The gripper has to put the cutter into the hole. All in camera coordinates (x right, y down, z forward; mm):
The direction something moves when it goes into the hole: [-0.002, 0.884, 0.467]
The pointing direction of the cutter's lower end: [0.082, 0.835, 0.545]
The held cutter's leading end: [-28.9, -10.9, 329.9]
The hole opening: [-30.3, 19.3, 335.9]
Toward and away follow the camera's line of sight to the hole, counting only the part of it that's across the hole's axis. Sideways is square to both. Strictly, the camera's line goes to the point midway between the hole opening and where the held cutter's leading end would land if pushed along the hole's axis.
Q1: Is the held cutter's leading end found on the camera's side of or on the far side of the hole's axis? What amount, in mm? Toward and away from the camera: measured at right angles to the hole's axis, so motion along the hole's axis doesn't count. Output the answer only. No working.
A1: far side, 8.5 mm

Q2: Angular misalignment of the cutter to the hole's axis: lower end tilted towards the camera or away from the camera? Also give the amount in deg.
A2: away, 5°

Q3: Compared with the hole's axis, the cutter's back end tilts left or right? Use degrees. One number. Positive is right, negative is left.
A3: -5

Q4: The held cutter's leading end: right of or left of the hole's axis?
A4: right
